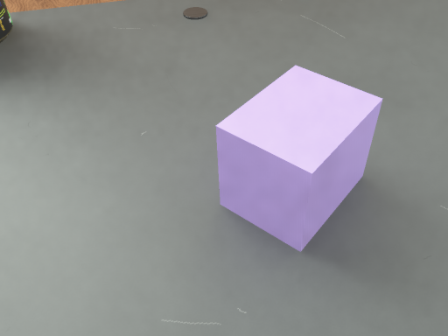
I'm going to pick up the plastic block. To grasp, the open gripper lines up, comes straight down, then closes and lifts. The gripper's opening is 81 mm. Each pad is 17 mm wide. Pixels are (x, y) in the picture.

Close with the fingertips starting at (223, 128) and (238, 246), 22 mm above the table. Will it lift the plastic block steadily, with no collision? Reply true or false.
false
